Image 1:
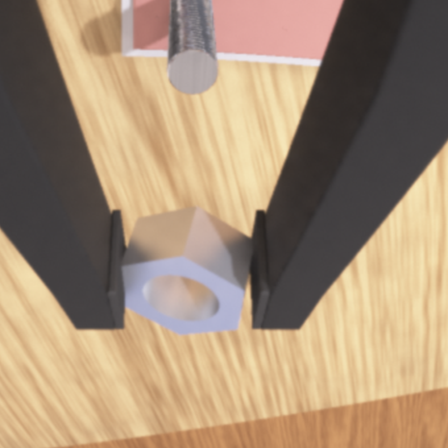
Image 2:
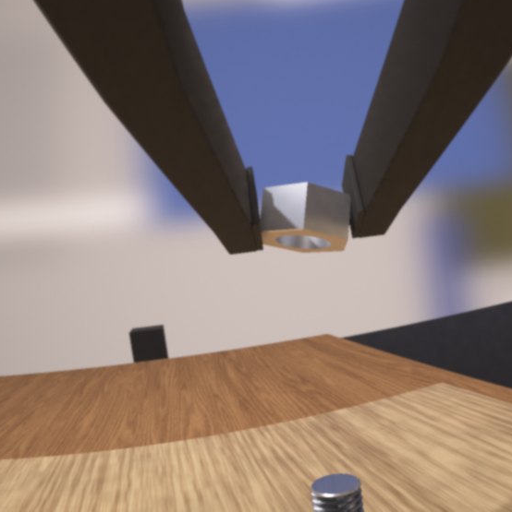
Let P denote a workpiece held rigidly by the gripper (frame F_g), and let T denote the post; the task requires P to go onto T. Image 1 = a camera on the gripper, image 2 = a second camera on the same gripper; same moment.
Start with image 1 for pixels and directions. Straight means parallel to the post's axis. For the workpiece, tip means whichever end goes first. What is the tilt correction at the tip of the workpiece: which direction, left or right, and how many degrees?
Left, 13°

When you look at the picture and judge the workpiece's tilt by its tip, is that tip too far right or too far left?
The tip is too far right.

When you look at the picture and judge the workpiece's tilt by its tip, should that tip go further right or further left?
The tip should go further left.

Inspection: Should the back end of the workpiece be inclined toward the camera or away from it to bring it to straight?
The back end should be inclined 11° toward the camera.

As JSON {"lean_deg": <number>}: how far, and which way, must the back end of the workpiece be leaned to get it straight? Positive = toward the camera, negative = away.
{"lean_deg": 11}

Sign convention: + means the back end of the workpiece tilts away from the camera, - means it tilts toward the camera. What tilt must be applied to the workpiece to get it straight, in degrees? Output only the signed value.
-11

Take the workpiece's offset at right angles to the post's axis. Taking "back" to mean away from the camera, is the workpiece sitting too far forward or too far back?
too far back

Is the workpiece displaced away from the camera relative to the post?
Yes

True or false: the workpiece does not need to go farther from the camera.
True
